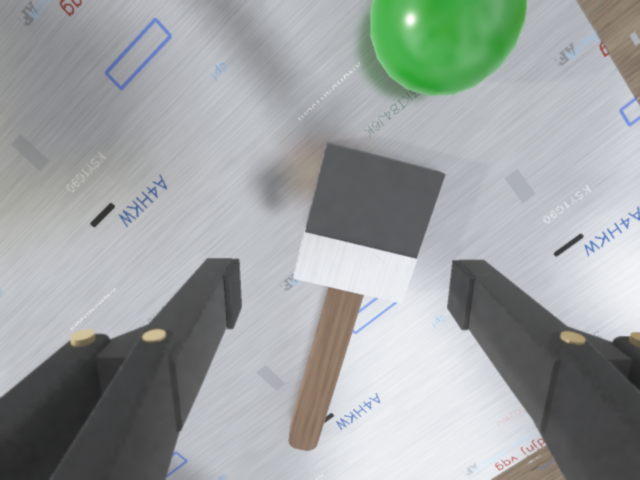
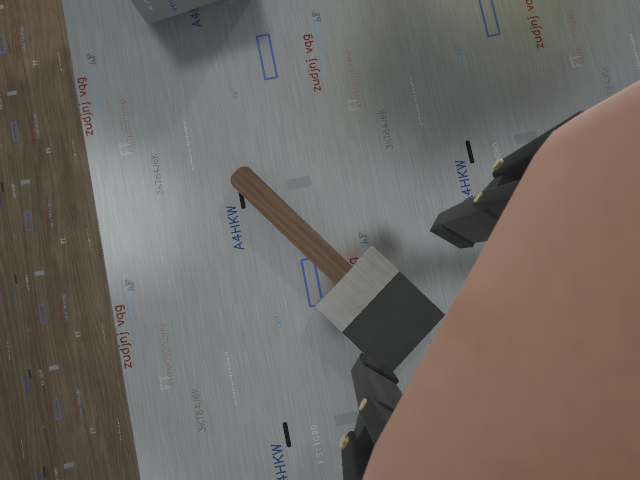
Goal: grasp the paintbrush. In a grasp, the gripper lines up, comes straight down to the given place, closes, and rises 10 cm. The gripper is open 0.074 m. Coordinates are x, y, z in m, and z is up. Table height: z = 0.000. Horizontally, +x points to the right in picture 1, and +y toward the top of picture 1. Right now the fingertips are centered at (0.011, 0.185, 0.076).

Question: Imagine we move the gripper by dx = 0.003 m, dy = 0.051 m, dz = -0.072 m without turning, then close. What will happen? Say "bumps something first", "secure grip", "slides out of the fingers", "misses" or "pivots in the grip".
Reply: slides out of the fingers

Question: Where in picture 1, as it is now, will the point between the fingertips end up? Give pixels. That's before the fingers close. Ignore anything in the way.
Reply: (344, 127)

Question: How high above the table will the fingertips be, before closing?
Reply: 0.005 m

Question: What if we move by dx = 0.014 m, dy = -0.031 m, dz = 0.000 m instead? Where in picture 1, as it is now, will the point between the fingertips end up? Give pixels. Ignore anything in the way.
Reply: (381, 359)

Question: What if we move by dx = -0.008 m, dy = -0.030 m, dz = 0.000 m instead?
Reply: (322, 357)
